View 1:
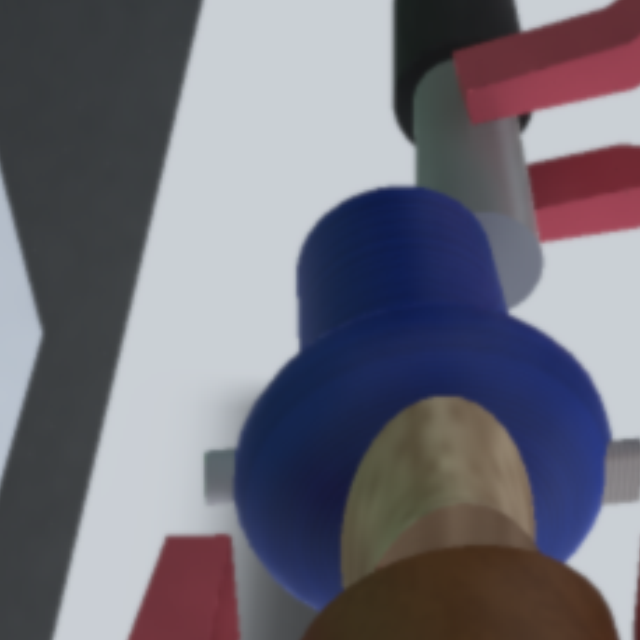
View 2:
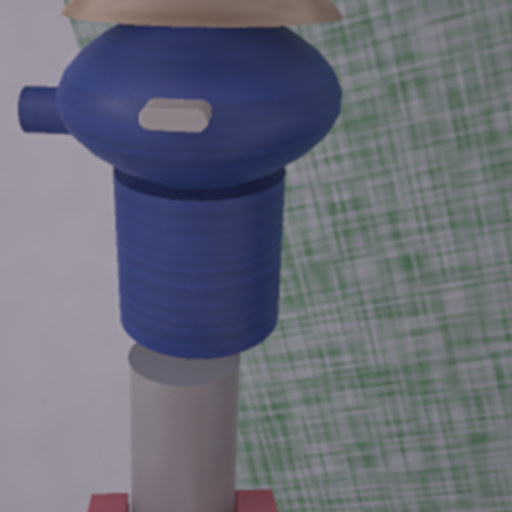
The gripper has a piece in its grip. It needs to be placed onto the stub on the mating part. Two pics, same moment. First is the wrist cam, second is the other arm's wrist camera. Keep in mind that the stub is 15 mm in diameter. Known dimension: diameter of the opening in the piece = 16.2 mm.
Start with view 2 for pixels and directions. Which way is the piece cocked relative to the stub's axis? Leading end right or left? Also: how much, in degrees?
right, 1°
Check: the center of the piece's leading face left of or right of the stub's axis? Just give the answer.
right
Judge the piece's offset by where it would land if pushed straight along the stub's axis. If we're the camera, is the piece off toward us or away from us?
away from us
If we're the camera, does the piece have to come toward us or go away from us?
toward us
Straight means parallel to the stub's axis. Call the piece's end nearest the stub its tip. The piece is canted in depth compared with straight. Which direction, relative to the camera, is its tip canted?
Away from the camera
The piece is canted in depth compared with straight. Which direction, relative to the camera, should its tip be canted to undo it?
Toward the camera
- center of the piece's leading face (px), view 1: [395, 268]
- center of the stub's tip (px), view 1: [480, 265]
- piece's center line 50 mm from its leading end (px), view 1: [449, 620]
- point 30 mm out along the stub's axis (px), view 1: [498, 443]
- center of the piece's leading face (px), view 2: [199, 314]
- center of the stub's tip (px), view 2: [184, 355]
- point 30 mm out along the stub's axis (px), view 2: [186, 135]
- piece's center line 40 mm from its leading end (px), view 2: [199, 37]
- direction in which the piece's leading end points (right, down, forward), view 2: [0.00, 0.91, 0.41]
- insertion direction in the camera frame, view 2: [-0.01, 0.95, 0.32]
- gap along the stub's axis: 1 mm
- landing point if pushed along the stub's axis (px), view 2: [198, 320]
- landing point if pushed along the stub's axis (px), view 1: [395, 262]
